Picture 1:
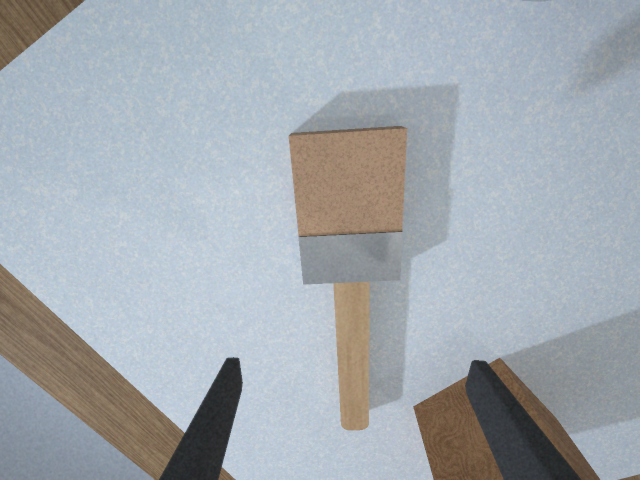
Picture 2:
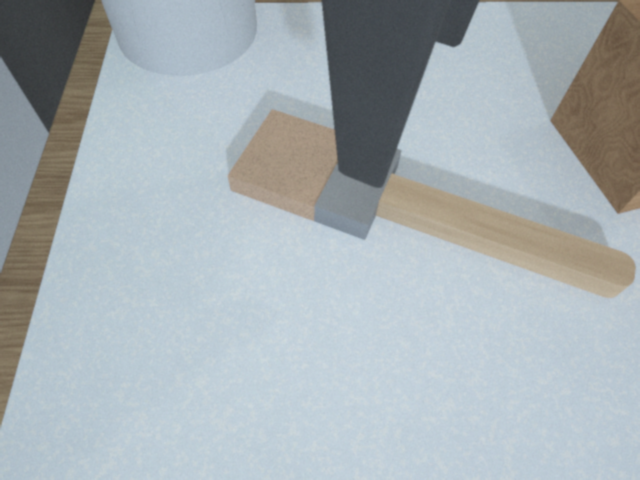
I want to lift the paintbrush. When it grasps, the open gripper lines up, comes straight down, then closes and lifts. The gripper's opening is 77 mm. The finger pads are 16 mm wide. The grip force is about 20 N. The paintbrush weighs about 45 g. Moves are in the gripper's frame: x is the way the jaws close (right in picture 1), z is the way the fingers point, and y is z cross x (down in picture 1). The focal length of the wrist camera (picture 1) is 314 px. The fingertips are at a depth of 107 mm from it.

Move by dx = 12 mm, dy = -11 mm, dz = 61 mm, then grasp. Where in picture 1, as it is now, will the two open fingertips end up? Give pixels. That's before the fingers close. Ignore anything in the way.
[291, 259] and [445, 260]

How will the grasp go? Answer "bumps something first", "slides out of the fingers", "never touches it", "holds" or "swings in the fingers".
holds

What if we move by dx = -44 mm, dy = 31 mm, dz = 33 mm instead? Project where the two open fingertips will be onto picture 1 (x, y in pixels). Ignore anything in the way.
[174, 362] and [335, 363]

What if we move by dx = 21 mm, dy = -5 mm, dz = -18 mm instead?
[296, 408] and [573, 412]

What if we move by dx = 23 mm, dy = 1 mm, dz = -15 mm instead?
[305, 413] and [565, 417]
